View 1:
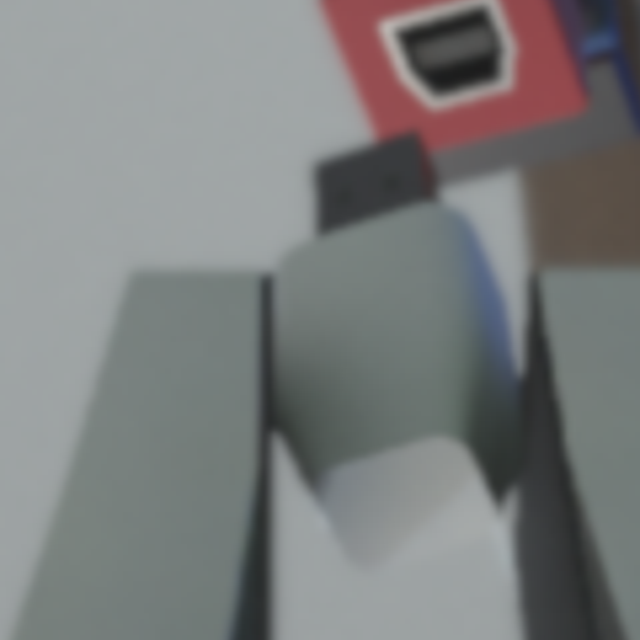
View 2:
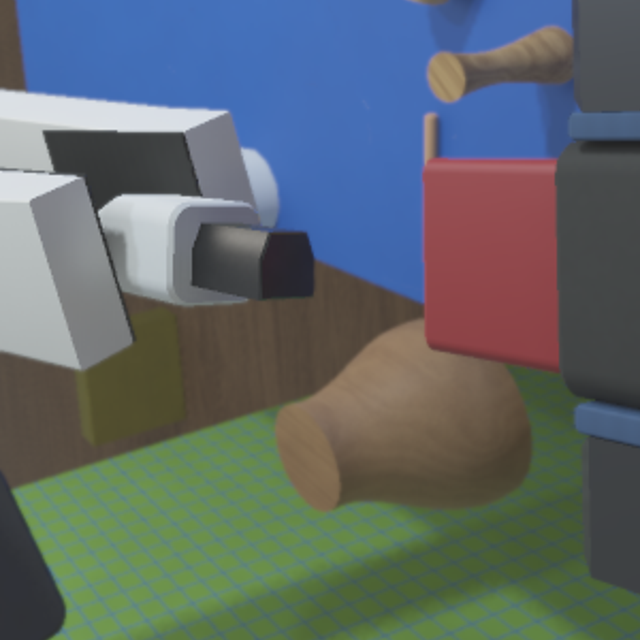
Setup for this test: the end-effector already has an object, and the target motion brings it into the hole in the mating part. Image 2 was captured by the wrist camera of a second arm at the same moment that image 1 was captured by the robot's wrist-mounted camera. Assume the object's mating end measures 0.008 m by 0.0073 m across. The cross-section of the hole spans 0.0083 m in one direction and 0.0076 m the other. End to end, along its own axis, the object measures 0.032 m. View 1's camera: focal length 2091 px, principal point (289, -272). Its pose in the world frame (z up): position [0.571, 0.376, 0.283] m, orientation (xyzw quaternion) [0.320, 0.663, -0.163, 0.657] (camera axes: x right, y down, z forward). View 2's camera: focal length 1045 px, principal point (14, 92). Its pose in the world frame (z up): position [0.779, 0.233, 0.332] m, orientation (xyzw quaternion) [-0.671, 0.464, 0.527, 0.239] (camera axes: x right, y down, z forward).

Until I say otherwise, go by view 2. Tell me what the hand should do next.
Swing the object's tail end 5 degrees towards the camera, pivoting on its tip. Move the object 4 mm up in the image and 4 mm away from the camera. Then push it straight in.

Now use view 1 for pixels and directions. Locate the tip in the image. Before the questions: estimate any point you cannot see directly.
(383, 182)

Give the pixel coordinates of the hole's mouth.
(454, 53)

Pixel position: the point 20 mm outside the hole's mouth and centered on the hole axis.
(450, 203)

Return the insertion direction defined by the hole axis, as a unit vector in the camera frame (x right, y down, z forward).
[0.08, -0.40, 0.91]

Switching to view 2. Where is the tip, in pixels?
(289, 265)

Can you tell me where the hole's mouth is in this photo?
(480, 249)

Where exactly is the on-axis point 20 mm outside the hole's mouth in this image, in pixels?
(314, 234)

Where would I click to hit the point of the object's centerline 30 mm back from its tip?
(130, 238)

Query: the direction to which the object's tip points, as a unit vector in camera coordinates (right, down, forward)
[0.48, -0.03, -0.88]

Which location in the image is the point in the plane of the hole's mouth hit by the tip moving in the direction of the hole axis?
(455, 286)

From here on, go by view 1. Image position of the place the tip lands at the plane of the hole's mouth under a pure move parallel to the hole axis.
(393, 34)
